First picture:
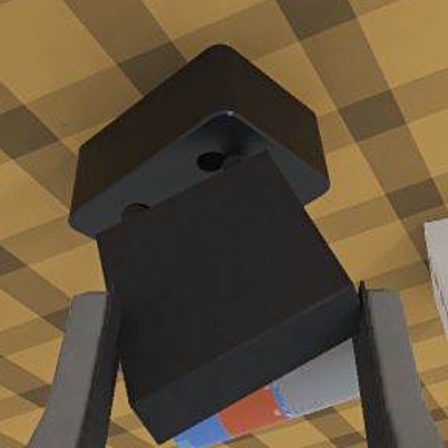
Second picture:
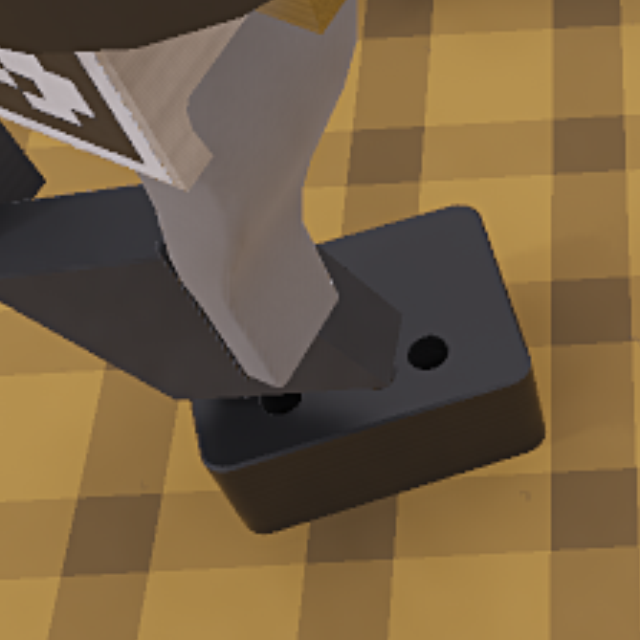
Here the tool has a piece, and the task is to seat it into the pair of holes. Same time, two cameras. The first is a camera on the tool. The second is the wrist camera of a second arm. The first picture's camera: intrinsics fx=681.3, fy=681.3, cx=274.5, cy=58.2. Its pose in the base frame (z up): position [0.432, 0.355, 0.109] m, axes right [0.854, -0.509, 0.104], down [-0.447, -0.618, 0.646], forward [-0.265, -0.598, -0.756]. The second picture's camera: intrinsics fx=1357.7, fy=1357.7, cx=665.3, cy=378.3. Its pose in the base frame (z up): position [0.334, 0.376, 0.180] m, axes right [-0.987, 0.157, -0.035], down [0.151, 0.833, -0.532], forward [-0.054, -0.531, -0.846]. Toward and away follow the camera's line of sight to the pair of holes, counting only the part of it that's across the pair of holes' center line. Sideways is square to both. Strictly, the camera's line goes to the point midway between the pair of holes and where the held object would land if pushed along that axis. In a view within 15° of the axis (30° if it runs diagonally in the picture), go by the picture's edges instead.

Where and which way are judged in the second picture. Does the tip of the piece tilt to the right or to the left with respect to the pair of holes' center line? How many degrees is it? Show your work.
Tip at (317, 379)
30 mm back along its center line: (172, 282)
If it were straight, that would be at (253, 244)
The difference has a component of 90.5 px to the left
At about 8.72 px/mm, that's 90.5 / 8.72 = 10.4 mm
Its tail end leans asin(10.4 / 30) = 20° that way, so its tip points to the right
So: right, 20 degrees
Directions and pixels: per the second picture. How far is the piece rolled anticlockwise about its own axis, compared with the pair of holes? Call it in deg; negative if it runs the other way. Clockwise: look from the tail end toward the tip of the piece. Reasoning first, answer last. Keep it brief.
Across its tip, its midline runs from (314, 395) to (320, 362)
Matched to the pair of holes, that would run from (321, 393) to (313, 365)
So it's rolled about 26° clockwise
So: -26
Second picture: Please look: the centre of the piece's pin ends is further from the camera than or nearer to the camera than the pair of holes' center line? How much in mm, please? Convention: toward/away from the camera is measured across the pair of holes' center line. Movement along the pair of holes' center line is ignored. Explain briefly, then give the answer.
The second picture: tip at (317, 379), pair of holes at (354, 374)
The first picture: tip at (183, 188), pair of holes at (173, 187)
Let g be the gap along the axis, d the offset away from the second picture's camera, and s the offset to the right in the second picture
s ≈ -4.9 mm
In the second picture it looks 1.3 mm out along the axis: 0.58 g + 0.81 d + 0.02 s = 1.3
In the first picture it looks 1.9 mm across the axis (right is positive): 0.82 d - 0.58 s = 1.9
Solving: g = 4.0 mm, d = -1.1 mm
So: nearer, 1.1 mm
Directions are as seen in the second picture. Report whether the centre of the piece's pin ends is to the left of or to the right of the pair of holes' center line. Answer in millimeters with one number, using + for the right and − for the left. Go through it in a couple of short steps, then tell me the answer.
Tip at (317, 379), pair of holes at (354, 374)
Gap along the axis ≈ 4.0 mm
Pushed straight in, it lands at (324, 394)
Its miss has a component of 35.8 px to the left
Scale that way ≈ 7.28 px/mm
Offset = 35.8 / 7.28 = 4.9 mm
So: -4.9
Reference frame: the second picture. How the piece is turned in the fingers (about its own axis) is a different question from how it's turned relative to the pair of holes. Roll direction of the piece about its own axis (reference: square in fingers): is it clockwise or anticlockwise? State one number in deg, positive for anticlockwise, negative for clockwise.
20
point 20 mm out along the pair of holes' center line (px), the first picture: (172, 275)
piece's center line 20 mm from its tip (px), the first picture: (211, 256)
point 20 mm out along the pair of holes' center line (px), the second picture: (319, 291)
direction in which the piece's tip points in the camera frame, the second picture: [0.36, 0.38, 0.85]
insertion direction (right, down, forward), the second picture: [0.03, 0.53, 0.85]
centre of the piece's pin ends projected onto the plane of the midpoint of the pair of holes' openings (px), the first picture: (183, 172)
